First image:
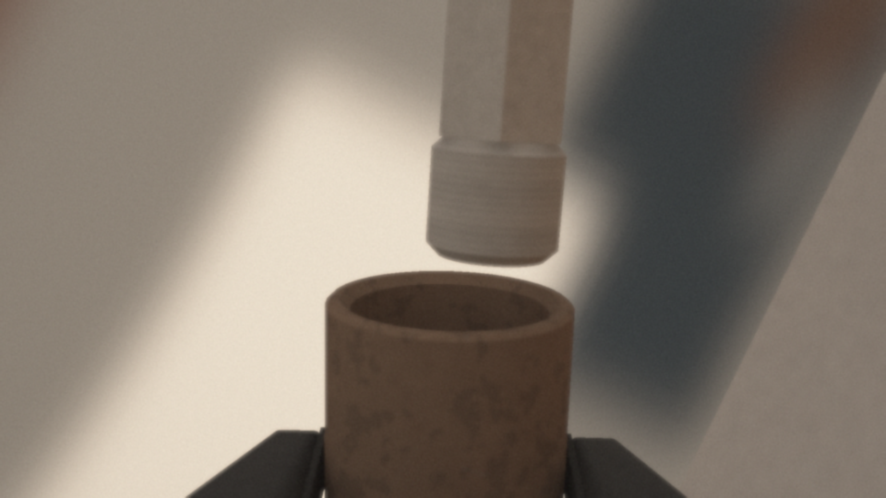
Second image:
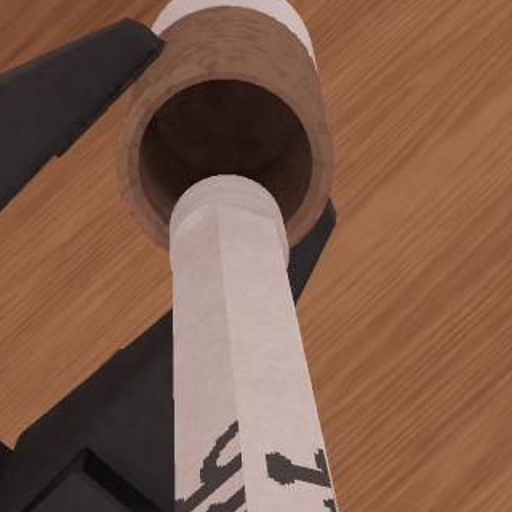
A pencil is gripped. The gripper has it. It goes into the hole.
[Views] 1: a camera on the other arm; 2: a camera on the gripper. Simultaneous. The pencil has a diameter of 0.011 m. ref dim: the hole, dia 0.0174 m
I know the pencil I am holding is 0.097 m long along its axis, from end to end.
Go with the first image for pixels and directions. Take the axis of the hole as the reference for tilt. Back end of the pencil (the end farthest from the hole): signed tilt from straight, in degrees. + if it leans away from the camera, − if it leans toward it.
2°

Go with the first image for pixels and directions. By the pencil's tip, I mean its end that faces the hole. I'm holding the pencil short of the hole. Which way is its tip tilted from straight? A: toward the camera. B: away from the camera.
A

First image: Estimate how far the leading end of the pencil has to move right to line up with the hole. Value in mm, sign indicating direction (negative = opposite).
-3.3

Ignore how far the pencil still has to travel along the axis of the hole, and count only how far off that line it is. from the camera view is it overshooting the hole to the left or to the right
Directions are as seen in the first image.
to the right

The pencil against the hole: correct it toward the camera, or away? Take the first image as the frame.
away
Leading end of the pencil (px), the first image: (490, 256)
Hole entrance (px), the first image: (450, 298)
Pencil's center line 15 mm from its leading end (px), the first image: (504, 72)
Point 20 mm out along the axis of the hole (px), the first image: (457, 65)
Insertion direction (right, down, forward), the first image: [-0.03, 0.98, 0.20]
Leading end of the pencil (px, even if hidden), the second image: (226, 225)
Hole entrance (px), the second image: (225, 167)
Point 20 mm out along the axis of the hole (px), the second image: (222, 231)
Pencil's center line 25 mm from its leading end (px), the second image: (237, 322)
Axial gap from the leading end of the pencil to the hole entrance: 4.6 mm
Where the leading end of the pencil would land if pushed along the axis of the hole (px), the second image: (226, 211)
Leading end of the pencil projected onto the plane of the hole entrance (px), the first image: (488, 310)
